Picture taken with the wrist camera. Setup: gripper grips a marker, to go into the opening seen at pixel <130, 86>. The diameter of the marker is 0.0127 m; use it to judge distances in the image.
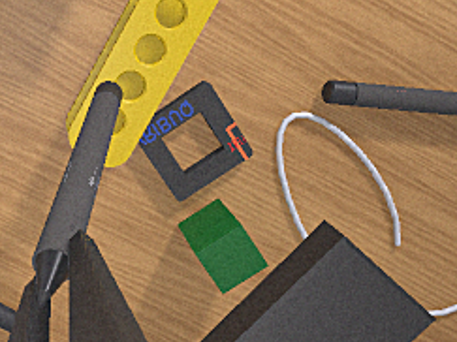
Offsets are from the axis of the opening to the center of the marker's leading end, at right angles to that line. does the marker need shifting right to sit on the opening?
yes

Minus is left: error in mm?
-12.2 mm

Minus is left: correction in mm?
12.2 mm

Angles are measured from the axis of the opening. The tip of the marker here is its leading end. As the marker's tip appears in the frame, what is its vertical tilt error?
Tip tilted up

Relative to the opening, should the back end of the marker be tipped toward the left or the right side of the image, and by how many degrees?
Toward the right side, 14 degrees

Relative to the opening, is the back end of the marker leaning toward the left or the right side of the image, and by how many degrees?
Toward the left side, 14 degrees

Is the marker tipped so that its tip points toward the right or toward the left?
Its tip points toward the right.
